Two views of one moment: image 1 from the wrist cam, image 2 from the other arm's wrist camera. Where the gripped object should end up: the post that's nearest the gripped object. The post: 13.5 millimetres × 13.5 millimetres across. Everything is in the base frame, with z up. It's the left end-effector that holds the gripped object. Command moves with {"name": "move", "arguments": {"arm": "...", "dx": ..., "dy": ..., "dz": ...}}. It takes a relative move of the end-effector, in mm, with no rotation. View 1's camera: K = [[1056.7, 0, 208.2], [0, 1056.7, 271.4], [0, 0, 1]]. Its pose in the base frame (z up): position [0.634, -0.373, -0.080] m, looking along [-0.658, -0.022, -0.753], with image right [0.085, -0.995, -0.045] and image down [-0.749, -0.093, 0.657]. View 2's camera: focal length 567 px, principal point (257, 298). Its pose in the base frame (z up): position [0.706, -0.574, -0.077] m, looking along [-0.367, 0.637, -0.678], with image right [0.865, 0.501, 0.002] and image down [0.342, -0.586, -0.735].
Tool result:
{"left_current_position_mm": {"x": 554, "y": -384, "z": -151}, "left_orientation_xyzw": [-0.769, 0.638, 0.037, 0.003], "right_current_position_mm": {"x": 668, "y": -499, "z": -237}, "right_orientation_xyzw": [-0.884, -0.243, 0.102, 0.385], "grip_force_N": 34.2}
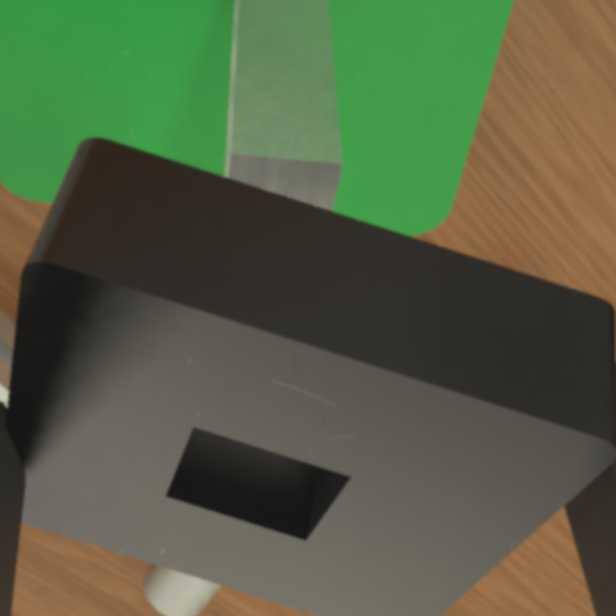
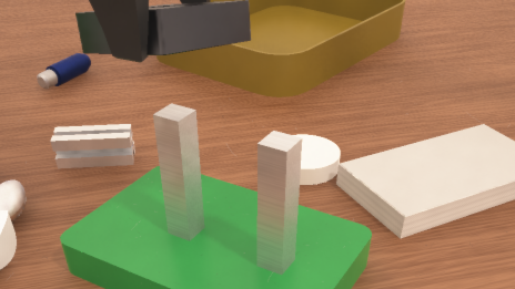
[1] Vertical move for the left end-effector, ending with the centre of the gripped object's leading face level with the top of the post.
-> {"name": "move", "arguments": {"arm": "left", "dx": 0, "dy": 0, "dz": -28}}

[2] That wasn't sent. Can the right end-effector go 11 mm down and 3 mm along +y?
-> {"name": "move", "arguments": {"arm": "right", "dx": 0, "dy": 3, "dz": -11}}
